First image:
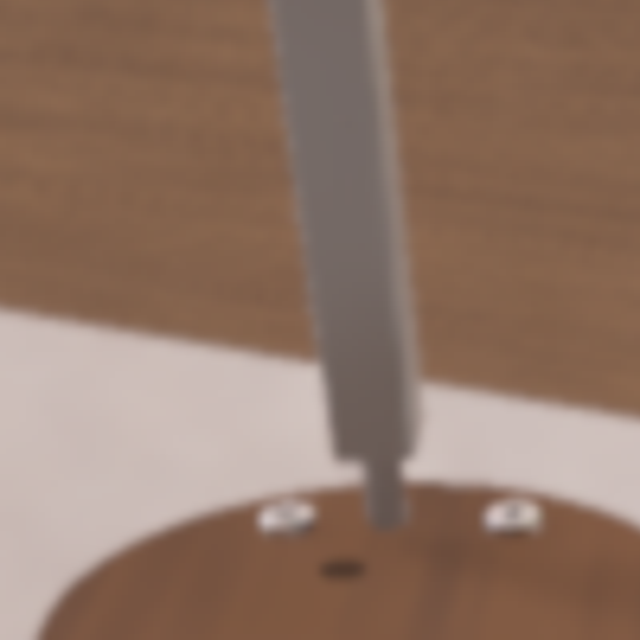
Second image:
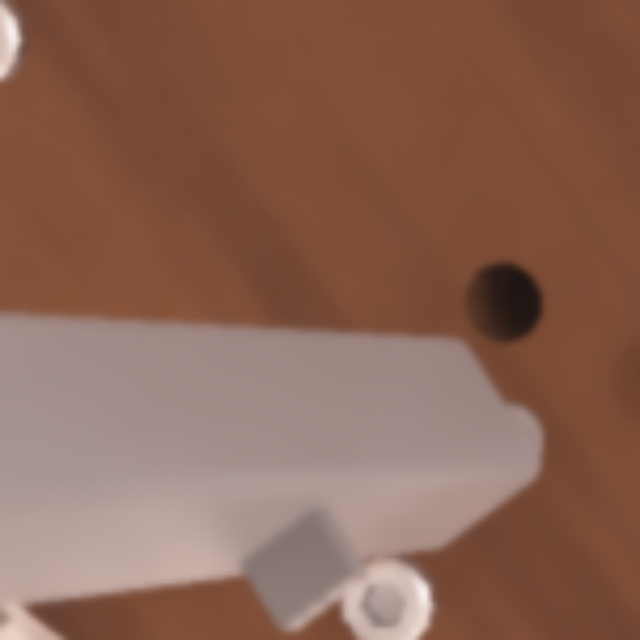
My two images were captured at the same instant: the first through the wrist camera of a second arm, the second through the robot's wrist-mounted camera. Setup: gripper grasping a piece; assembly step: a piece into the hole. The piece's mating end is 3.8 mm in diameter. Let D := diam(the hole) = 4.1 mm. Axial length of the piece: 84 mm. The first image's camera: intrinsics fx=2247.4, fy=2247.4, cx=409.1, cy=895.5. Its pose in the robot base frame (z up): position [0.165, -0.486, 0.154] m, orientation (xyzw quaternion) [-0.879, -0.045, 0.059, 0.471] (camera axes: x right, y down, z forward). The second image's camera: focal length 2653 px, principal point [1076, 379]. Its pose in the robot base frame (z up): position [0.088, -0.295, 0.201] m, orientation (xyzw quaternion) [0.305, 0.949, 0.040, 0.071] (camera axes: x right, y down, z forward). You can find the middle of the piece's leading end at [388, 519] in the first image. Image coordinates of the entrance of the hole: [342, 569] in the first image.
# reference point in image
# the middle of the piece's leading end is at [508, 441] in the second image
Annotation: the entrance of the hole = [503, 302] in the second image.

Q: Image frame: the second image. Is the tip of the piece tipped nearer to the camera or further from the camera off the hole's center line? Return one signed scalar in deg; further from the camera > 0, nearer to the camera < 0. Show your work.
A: Tip at [508, 441]
30 mm back along its center line: [211, 452]
If it were straight, that would be at [262, 550]
The difference has a component of 16.4 px further from the camera
At about 24.1 px/mm, that's 16.4 / 24.1 = 0.7 mm
Its back end leans asin(0.7 / 30) = 1° that way, so its tip points nearer to the camera
Answer: -1

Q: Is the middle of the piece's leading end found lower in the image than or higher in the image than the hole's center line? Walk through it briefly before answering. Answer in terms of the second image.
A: Tip at [508, 441], hole at [503, 302]
Gap along the axis ≈ 2.1 mm
Pushed straight in, it lands at [521, 435]
Its miss has a component of 130.7 px toward the bottom of the picture
Scale that way ≈ 19.79 px/mm
Offset = 130.7 / 19.79 = 6.6 mm
Answer: Lower

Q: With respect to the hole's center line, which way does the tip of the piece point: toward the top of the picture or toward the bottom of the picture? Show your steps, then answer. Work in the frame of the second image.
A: Tip at [508, 441]
30 mm back along its center line: [211, 452]
If it were straight, that would be at [262, 550]
The difference has a component of 109.6 px toward the top of the picture
At about 25.7 px/mm, that's 109.6 / 25.7 = 4.3 mm
Its back end leans asin(4.3 / 30) = 8° that way, so its tip points toward the bottom of the picture
Answer: Down

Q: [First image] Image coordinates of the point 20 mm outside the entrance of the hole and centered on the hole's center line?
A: [323, 346]

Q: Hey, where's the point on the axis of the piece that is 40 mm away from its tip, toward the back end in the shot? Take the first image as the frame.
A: [334, 70]

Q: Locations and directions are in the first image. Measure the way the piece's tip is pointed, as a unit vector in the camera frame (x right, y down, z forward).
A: [0.10, 0.75, 0.66]

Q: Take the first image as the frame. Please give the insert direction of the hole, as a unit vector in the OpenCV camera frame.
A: [0.06, 0.83, 0.55]

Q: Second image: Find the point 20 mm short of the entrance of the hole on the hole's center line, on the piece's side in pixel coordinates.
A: [355, 345]

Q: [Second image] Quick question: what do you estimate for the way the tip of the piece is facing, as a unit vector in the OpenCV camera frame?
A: [0.18, 0.01, 0.98]

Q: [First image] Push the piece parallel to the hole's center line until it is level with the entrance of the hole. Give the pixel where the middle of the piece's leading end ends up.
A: [390, 540]
